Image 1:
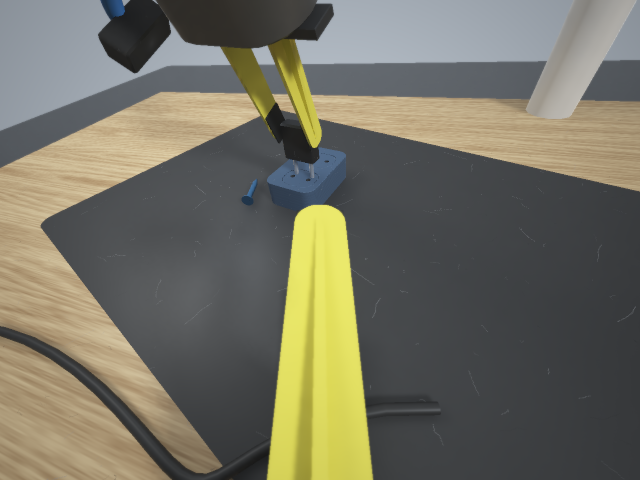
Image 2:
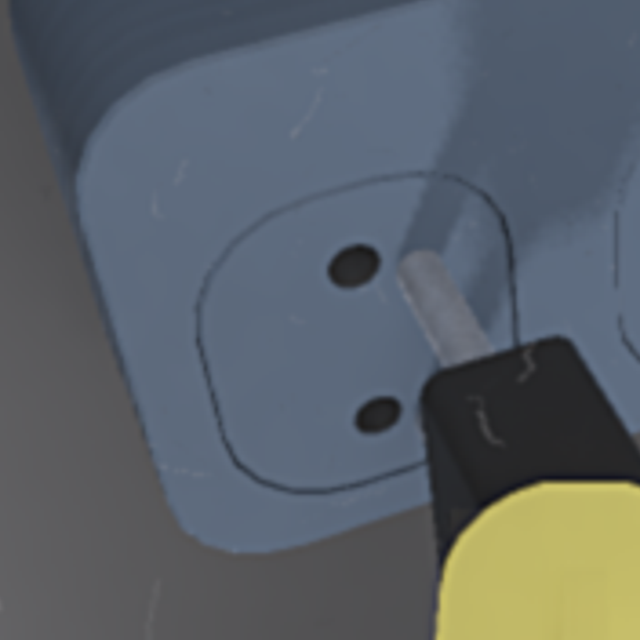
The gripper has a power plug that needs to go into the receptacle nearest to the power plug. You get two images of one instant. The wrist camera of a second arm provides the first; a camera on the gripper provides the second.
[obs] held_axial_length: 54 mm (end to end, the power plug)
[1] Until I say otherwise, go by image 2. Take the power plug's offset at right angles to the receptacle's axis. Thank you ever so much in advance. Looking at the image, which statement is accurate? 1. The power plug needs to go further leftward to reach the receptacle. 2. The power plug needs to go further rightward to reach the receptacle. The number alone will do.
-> 1
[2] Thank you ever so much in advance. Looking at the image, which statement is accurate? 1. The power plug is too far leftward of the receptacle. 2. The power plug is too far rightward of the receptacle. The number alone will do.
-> 2
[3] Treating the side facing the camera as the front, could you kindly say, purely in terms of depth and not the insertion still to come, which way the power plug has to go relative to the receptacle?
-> Toward the front
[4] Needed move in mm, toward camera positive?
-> 3.2 mm
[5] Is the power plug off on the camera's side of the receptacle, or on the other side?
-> the other side
